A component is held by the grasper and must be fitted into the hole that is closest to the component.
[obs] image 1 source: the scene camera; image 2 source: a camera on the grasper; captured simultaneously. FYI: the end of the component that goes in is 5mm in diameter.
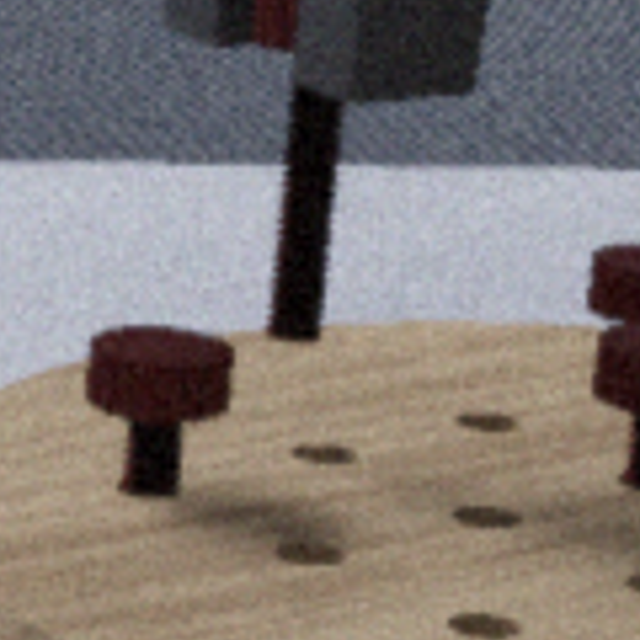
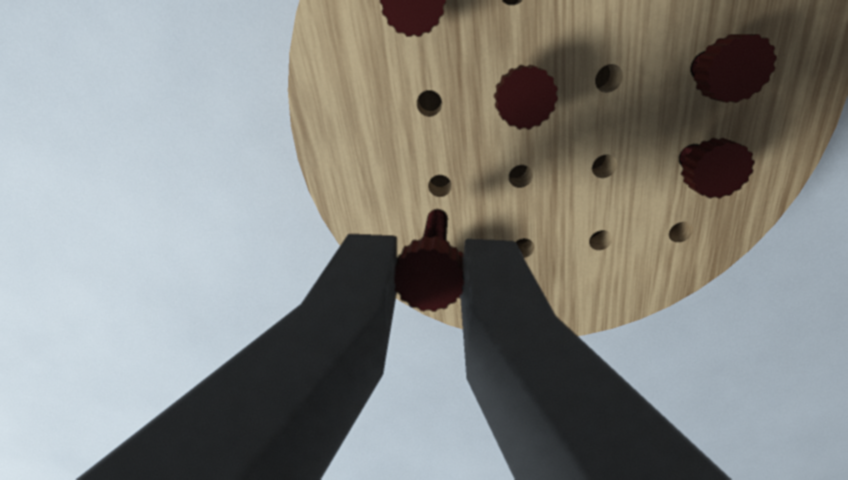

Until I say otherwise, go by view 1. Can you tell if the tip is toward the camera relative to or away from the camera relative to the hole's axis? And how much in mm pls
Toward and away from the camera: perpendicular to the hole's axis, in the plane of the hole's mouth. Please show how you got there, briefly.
View 1: tip at (293, 337), hole at (324, 454)
View 2: tip at (437, 218), hole at (439, 186)
Let g be the gap along the axis, d the offset away from view 1's camera, and s the offset to the right in view 1
s ≈ -3.5 mm
In view 1 it looks 9.5 mm out along the axis: 0.96 g + 0.29 d = 9.5
In view 2 it looks -0.3 mm across the axis (right is positive): -0.81 d + 0.58 s = -0.3
Solving: g = 10.5 mm, d = -2.1 mm
Answer: toward, 2.1 mm
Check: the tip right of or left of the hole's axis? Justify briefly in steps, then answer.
Tip at (293, 337), hole at (324, 454)
Gap along the axis ≈ 10.6 mm
Pushed straight in, it lands at (282, 458)
Its miss has a component of 41.4 px left
Scale that way ≈ 11.75 px/mm
Offset = 41.4 / 11.75 = 3.5 mm
Answer: left
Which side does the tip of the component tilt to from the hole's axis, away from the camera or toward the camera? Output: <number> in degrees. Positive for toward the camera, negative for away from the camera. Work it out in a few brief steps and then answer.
If it were straight, the component would be seen about 75° from end-on
It's seen about 78° from end-on
Its tail end leans 78 - 75 = 3° away from the camera, so its tip points toward the camera
Answer: 3
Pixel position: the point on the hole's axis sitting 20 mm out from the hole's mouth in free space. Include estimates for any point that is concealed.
(345, 225)
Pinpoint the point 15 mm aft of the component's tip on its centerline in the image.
(311, 160)
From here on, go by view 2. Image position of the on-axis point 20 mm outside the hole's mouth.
(438, 218)
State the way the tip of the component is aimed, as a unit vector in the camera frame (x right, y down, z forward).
[0.08, -0.40, 0.91]
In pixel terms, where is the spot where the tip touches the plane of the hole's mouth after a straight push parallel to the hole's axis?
(438, 201)
